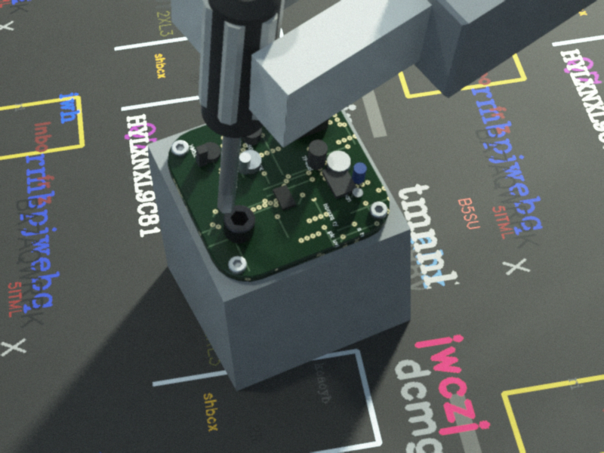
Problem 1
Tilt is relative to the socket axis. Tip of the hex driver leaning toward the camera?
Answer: Yes
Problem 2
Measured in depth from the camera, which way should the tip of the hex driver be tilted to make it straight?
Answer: Away from the camera
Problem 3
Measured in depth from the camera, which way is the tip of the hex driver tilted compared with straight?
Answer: Toward the camera
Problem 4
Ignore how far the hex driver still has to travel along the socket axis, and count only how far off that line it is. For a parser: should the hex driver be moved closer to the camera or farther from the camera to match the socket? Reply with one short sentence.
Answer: It should be moved farther from the camera.
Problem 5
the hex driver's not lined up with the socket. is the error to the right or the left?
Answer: to the left
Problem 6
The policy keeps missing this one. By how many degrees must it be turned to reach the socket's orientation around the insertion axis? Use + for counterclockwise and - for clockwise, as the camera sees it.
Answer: -13°
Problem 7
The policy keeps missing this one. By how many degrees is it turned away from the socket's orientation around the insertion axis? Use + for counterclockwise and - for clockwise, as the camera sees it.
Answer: 13°
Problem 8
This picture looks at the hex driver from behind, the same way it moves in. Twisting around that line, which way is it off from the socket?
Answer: Counterclockwise.
